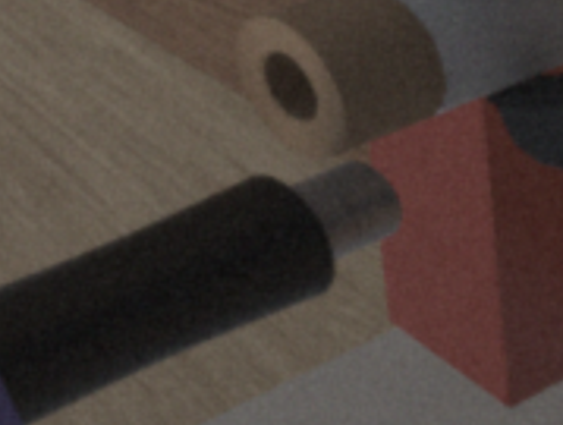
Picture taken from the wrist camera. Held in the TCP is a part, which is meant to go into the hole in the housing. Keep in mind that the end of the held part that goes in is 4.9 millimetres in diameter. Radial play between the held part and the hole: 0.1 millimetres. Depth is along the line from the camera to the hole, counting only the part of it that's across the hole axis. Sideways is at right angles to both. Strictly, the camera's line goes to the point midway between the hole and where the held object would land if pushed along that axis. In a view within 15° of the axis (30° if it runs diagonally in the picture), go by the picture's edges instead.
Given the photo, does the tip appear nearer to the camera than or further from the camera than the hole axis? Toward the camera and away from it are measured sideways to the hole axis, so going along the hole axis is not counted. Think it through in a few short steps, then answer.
Tip at [370, 196], hole at [287, 87]
Gap along the axis ≈ 0.4 mm
Pushed straight in, it lands at [374, 194]
Its miss has a component of 21.1 px nearer to the camera
Scale that way ≈ 8.4 px/mm
Offset = 21.1 / 8.4 = 2.5 mm
Answer: nearer

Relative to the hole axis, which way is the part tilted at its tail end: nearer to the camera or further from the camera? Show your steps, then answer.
Tip at [370, 196]
20 mm back along its center line: [135, 299]
If it were straight, that would be at [115, 302]
The difference has a component of 17.0 px nearer to the camera
At about 6.47 px/mm, that's 17.0 / 6.47 = 2.6 mm
Its tail end leans asin(2.6 / 20) = 7° that way, so its tip points further from the camera
Answer: nearer

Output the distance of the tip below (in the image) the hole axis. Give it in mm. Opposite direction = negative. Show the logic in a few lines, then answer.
Tip at [370, 196], hole at [287, 87]
Gap along the axis ≈ 0.4 mm
Pushed straight in, it lands at [374, 194]
Its miss has a component of 133.3 px toward the bottom of the picture
Scale that way ≈ 16.36 px/mm
Offset = 133.3 / 16.36 = 8.1 mm
Answer: 8.1

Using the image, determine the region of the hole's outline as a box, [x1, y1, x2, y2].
[261, 52, 315, 122]

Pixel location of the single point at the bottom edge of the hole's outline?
[307, 122]

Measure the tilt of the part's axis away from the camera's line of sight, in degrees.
48
